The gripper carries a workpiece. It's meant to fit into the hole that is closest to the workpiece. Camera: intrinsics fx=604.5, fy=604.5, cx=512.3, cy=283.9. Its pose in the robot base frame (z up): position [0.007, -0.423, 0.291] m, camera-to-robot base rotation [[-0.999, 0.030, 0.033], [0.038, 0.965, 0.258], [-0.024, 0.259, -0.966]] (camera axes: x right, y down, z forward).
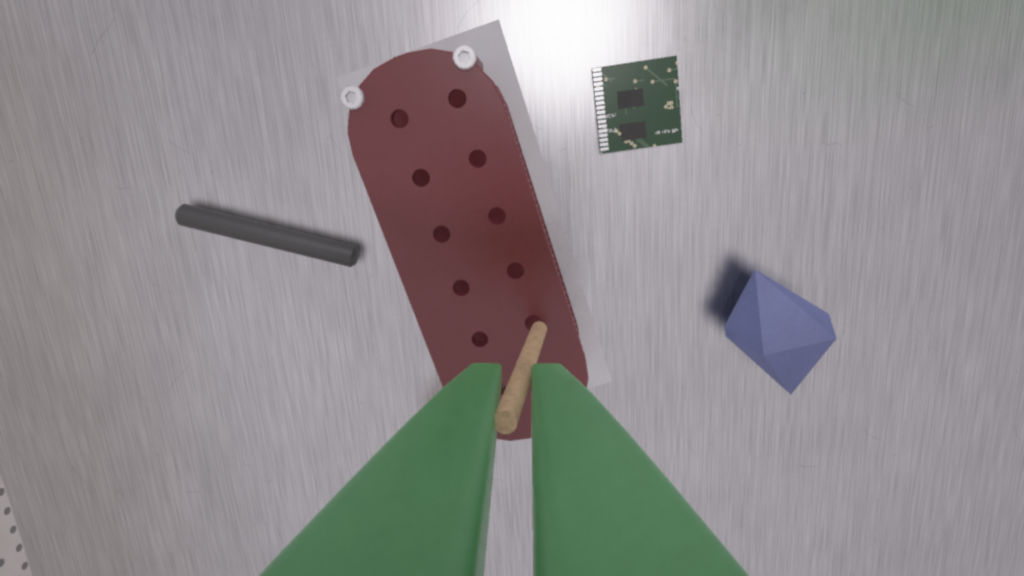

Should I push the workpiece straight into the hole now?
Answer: Not yet. Tilt the workpiece's tail end 6 deg right and 5 deg away from the camera, pivoting on its tip. Shift the workpiece 2 mm left and 1 mm toward the camera. Then guide it straight in.
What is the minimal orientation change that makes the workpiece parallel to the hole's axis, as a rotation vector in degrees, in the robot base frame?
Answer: [-5, -6, 0]
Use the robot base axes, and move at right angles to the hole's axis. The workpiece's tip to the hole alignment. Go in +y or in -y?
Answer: -y
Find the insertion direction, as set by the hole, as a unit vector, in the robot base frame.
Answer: [0.00, 0.00, -1.00]
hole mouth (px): (533, 323)
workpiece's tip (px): (539, 328)
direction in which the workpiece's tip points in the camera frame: [0.13, -0.17, 0.98]
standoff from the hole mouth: 2 mm
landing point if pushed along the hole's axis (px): (539, 325)
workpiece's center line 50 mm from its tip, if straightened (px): (544, 419)
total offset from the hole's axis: 2 mm
